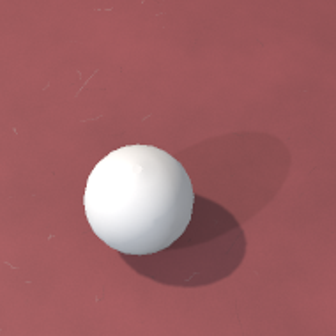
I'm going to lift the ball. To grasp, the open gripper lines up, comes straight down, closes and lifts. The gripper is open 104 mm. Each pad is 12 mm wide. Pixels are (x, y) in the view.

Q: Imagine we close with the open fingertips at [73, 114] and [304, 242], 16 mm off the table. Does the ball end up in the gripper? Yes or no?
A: No
